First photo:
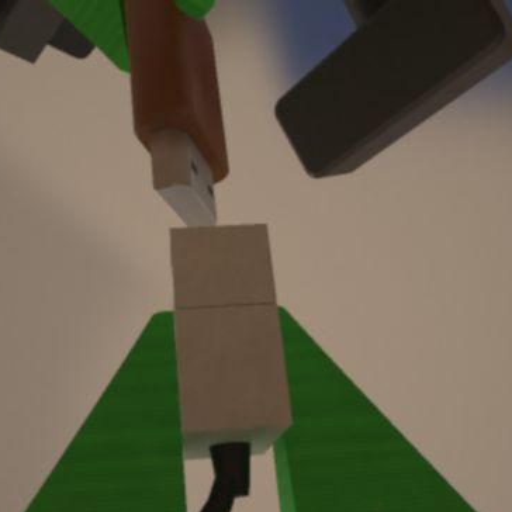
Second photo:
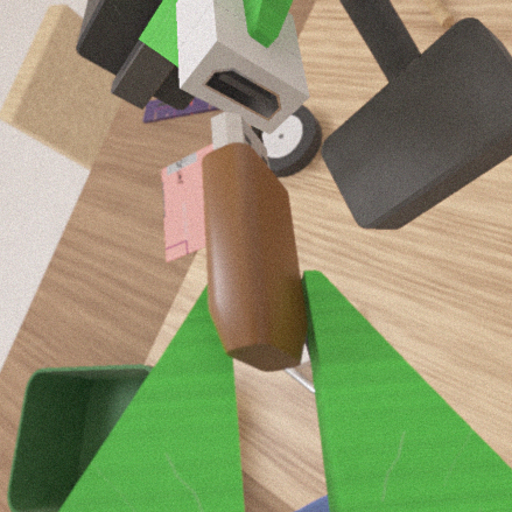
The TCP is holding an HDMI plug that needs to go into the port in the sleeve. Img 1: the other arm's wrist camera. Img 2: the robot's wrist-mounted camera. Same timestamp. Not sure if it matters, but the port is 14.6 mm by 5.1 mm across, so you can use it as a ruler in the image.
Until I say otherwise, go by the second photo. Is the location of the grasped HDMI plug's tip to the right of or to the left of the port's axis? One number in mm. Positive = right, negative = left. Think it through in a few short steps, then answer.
Tip at (243, 136), port at (246, 93)
Gap along the axis ≈ 8.3 mm
Pushed straight in, it lands at (239, 102)
Its miss has a component of 8.4 px left
Scale that way ≈ 5.47 px/mm
Offset = 8.4 / 5.47 = 1.5 mm
So: -1.5

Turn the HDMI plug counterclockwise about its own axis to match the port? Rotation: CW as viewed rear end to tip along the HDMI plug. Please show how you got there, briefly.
Across its tip, its midline runs from (232, 141) to (254, 131)
Matched to the port, that would run from (235, 144) to (250, 129)
So it's rolled about 23° clockwise
So: yes

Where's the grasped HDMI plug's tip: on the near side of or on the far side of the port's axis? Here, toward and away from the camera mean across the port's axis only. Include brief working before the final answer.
The second photo: tip at (243, 136), port at (246, 93)
The first photo: tip at (190, 211), port at (213, 265)
Let g be the gap along the axis, d the offset away from the second photo's camera, and s the offset to the right in the second photo
s ≈ -1.5 mm
In the second photo it looks 7.1 mm out along the axis: 0.67 g + 0.74 d + 0.01 s = 7.1
In the first photo it looks 7.7 mm out along the axis: 0.9 g + 0.33 d + 0.29 s = 7.7
Solving: g = 8.3 mm, d = 2.1 mm
So: far side

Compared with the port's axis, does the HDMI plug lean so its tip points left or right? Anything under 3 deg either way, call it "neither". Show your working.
Tip at (243, 136)
30 mm back along its center line: (258, 289)
If it were straight, that would be at (260, 287)
The difference has a component of 2.3 px left
At about 6.68 px/mm, that's 2.3 / 6.68 = 0.3 mm
Its rear end leans asin(0.3 / 30) = 1° that way, so its tip points right
So: neither

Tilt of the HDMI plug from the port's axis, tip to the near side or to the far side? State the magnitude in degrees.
near side, 1 deg
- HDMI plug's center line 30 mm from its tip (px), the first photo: (173, 41)
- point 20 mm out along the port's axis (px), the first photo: (202, 140)
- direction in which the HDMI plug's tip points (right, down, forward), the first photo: [0.09, 0.94, -0.33]
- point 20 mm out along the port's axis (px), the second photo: (257, 180)
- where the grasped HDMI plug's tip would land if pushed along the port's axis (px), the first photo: (194, 265)

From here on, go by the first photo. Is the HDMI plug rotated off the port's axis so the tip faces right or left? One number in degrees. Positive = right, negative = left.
1

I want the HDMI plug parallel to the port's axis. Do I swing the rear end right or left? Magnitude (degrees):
right, 1 deg
